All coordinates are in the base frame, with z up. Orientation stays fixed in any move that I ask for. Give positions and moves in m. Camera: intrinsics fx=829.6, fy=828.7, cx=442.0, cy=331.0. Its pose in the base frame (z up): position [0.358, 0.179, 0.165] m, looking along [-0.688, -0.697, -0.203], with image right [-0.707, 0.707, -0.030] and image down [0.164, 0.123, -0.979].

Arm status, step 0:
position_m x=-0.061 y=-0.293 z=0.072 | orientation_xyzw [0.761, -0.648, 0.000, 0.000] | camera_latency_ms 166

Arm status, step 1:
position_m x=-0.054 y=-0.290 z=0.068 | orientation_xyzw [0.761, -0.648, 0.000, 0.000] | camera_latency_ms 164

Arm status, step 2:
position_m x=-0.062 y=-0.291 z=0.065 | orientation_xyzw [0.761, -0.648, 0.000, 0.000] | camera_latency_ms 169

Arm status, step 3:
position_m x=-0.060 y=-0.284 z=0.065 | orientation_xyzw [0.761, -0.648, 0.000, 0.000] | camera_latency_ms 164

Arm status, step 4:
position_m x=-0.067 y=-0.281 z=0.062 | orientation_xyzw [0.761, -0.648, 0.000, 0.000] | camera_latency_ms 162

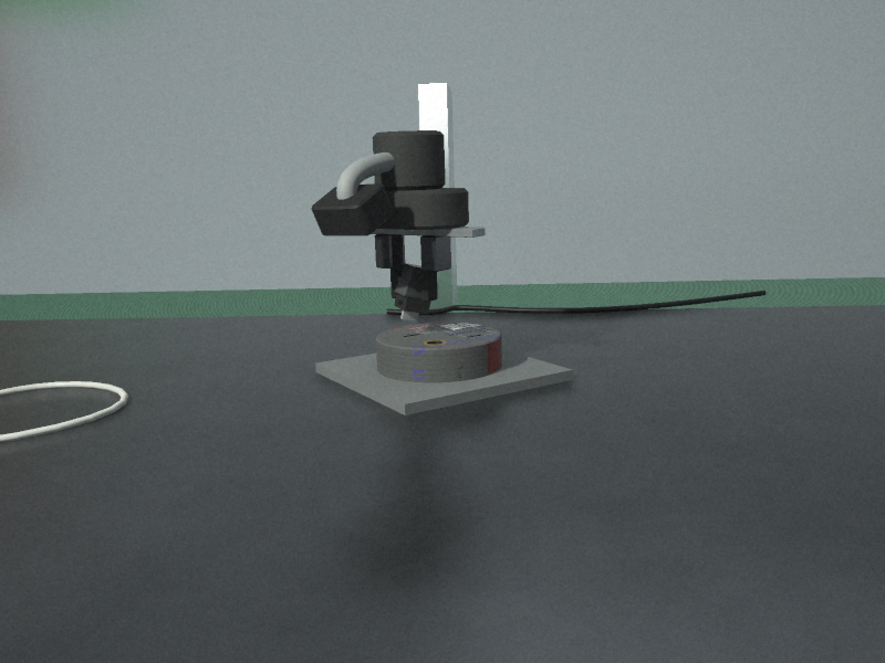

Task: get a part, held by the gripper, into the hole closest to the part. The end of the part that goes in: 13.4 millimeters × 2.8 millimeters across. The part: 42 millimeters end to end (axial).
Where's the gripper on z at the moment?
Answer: 0.062 m
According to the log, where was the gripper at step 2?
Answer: x=-0.062 y=-0.291 z=0.065
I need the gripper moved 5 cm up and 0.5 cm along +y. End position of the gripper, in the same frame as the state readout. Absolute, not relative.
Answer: x=-0.067 y=-0.276 z=0.112
